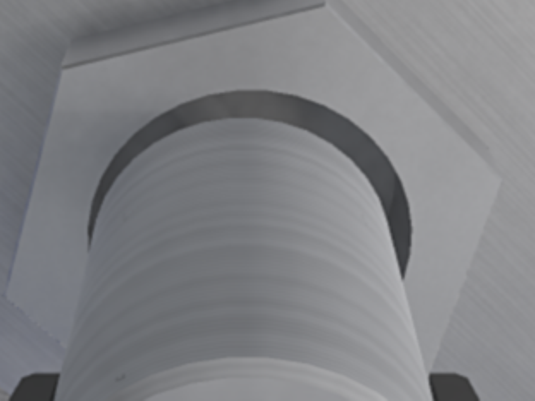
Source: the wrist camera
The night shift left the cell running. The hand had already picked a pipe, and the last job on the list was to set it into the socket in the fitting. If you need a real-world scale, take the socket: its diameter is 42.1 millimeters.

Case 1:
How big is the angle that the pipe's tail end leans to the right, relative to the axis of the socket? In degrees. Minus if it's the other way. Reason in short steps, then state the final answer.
Leading end at (241, 254)
20 mm back along its center line: (242, 347)
If it were straight, that would be at (242, 347)
The difference has a component of 0.3 px to the right
At about 8.97 px/mm, that's 0.3 / 8.97 = 0.0 mm
Its tail end leans asin(0.0 / 20) = 0° that way
Final answer: 0
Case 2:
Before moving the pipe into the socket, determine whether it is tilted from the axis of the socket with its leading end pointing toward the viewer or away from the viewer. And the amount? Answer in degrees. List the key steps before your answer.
If it were straight, the pipe would be seen about 30° from end-on
It's seen about 30° from end-on
Its tail end leans 30 - 30 = 0°
Final answer: 0°
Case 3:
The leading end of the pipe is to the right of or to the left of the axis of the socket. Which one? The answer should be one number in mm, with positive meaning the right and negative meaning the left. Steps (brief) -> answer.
Leading end at (241, 254), socket at (250, 240)
Gap along the axis ≈ 2.2 mm
Pushed straight in, it lands at (241, 245)
Its miss has a component of 9.0 px to the left
Scale that way ≈ 7.7 px/mm
Offset = 9.0 / 7.7 = 1.2 mm
Final answer: -1.2
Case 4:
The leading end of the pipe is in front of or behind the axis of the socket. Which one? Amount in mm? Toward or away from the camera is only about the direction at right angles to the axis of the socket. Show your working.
Leading end at (241, 254), socket at (250, 240)
Gap along the axis ≈ 2.2 mm
Pushed straight in, it lands at (241, 245)
Its miss has a component of 5.3 px away from the viewer
Scale that way ≈ 6.83 px/mm
Offset = 5.3 / 6.83 = 0.8 mm
Final answer: behind, 0.8 mm
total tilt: 0°
